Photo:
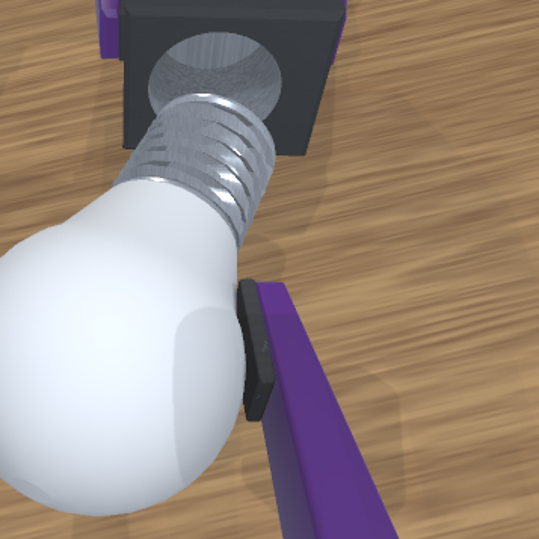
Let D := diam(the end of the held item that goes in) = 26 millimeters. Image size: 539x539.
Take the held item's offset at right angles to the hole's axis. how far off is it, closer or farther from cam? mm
farther, 2 mm

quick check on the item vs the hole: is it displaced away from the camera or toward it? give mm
away from the camera, 2 mm

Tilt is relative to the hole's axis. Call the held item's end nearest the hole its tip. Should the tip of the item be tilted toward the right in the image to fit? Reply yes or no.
no

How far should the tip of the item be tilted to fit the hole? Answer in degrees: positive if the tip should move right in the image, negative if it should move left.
-20°

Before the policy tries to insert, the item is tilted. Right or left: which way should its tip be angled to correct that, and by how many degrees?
Left, 20 degrees
